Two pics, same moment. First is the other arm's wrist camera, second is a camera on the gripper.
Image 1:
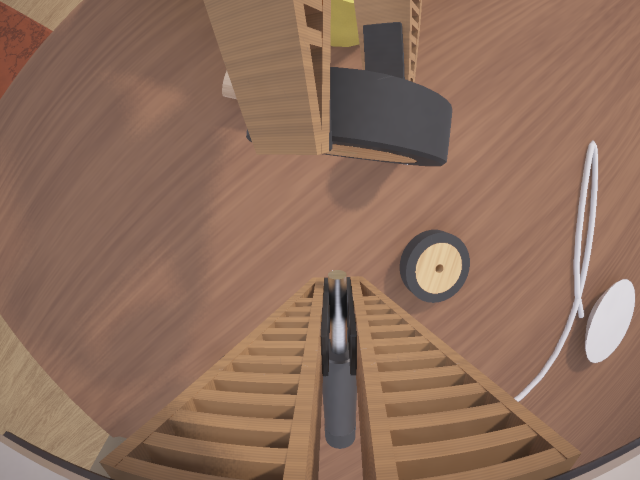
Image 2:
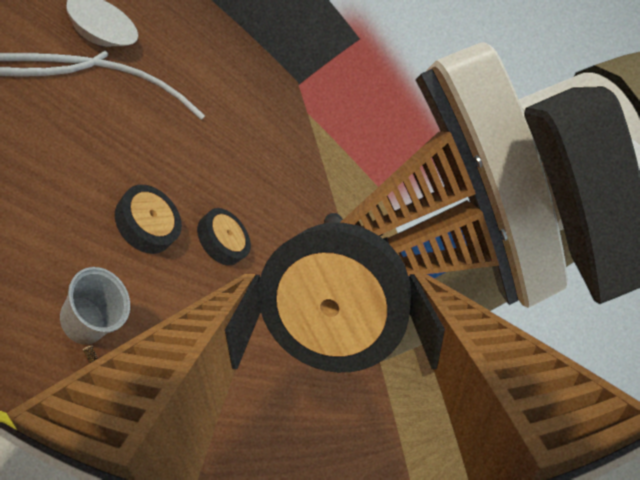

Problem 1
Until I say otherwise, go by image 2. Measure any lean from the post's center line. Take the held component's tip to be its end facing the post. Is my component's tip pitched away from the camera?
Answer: Yes.
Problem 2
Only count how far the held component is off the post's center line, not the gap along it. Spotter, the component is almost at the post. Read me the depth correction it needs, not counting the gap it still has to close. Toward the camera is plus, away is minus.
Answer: -3.6 mm
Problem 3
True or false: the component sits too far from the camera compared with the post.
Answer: False
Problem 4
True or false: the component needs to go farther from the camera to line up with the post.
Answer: True
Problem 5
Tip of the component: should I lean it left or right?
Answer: Left.
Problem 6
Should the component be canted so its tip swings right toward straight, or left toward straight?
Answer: Left
